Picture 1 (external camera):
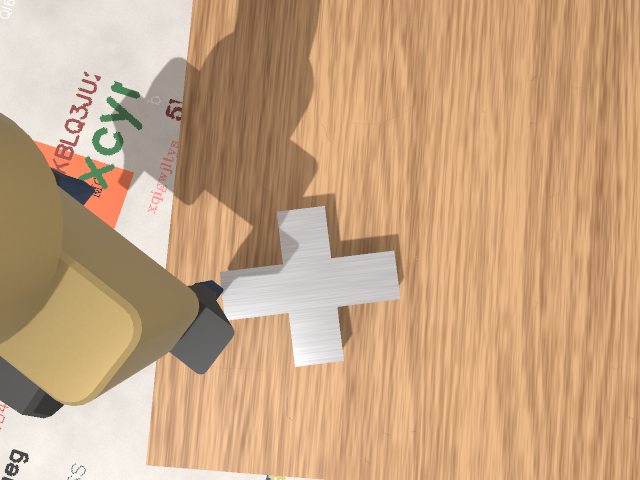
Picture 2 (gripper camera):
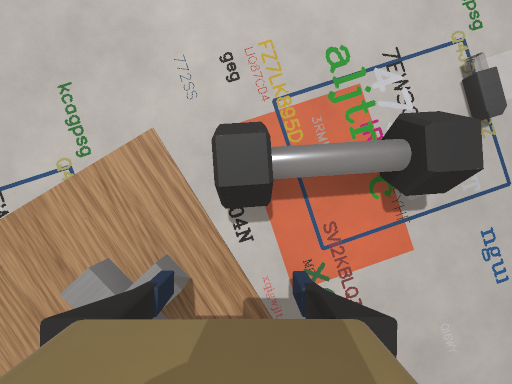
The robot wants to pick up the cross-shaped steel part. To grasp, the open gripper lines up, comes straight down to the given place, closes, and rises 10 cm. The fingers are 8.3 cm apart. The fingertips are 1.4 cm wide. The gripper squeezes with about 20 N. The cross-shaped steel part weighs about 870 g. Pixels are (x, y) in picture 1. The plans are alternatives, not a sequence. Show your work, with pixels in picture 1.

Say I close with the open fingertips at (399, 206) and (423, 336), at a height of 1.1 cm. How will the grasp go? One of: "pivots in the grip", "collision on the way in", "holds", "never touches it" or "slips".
Way in: clear.
Between the pads: nothing. They close 0.4 cm to the side of it.
Answer: never touches it

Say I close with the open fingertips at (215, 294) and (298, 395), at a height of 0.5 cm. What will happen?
Way in: clear.
The fingers overlap it by 1.7 cm from their tips.
They only catch its edge, so the first finger pushes it aside.
Answer: A finger catches its edge, and pushes it aside.
